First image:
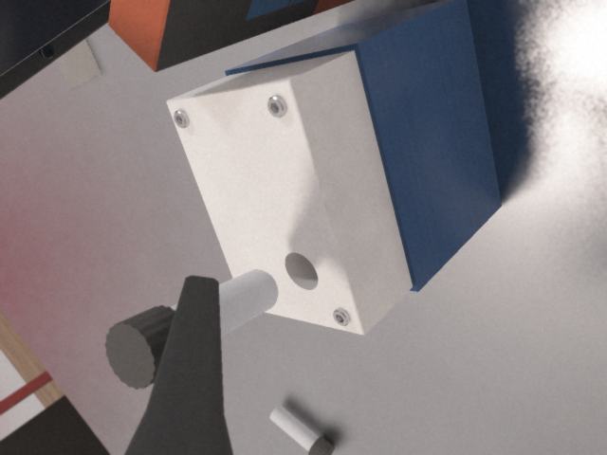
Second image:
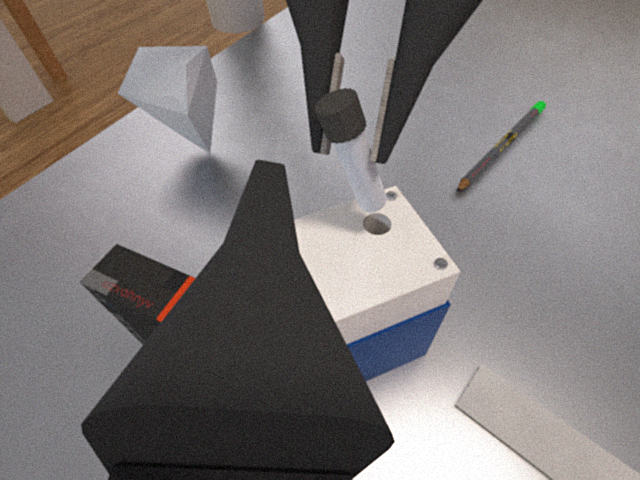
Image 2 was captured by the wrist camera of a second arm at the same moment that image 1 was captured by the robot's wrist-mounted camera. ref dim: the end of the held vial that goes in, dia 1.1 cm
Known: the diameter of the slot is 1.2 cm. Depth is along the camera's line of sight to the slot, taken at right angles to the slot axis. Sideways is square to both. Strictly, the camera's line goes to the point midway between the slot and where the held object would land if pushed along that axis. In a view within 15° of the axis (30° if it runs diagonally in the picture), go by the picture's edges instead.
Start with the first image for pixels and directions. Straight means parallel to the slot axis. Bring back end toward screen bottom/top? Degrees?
Toward screen bottom, 7°
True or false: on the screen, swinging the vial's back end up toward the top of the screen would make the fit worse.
True
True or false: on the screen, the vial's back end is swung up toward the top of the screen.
True
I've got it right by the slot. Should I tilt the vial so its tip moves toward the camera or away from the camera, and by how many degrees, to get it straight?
Tip toward the camera, 19°
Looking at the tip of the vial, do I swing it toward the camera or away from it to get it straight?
Toward
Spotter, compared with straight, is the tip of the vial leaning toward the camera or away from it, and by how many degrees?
Away from the camera, 19°
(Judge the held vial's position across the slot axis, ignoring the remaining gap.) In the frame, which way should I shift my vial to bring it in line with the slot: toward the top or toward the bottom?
bottom
